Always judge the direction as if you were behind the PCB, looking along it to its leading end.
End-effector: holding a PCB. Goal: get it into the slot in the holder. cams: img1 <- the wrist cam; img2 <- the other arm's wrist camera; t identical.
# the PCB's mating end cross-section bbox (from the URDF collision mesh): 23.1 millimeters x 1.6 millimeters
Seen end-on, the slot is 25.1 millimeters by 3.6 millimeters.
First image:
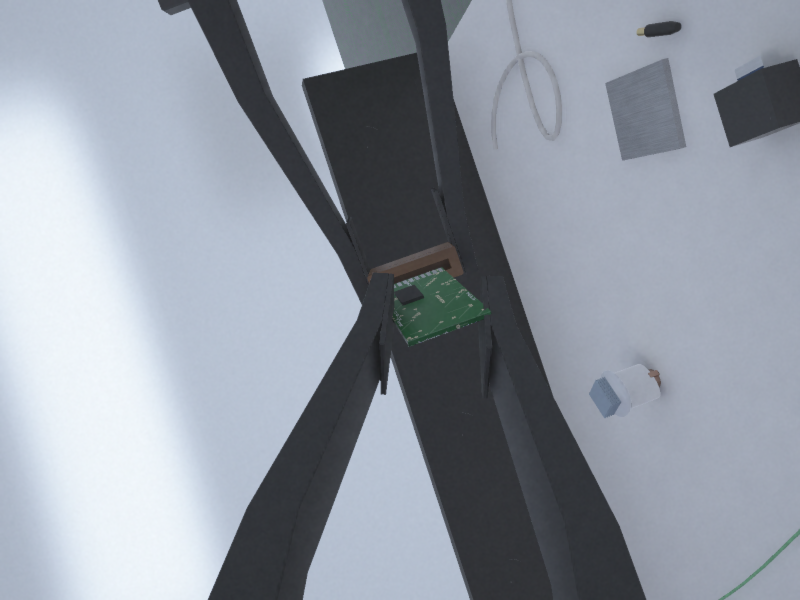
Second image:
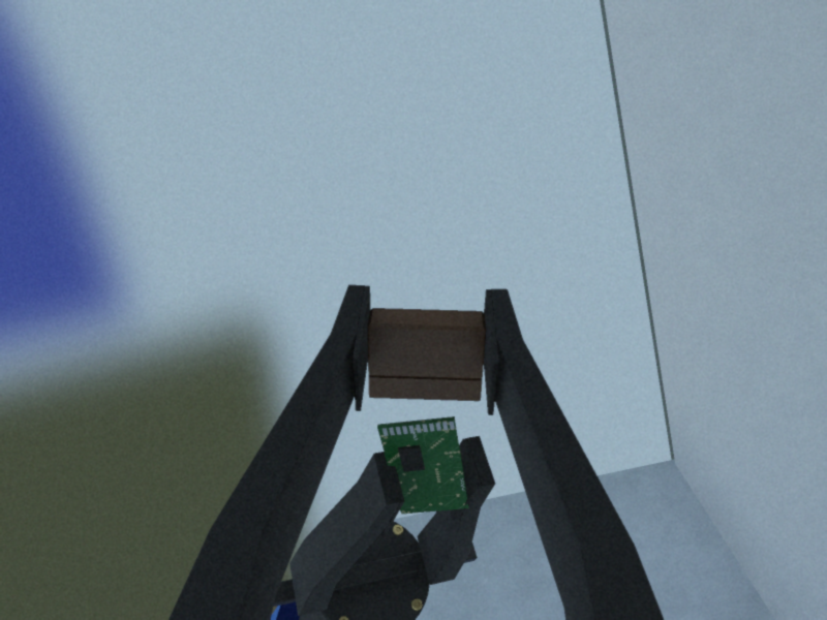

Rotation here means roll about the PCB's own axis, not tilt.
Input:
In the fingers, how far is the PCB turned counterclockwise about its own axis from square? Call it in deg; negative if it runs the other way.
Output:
+17
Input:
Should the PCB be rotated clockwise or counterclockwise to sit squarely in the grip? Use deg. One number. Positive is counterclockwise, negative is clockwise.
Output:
-17
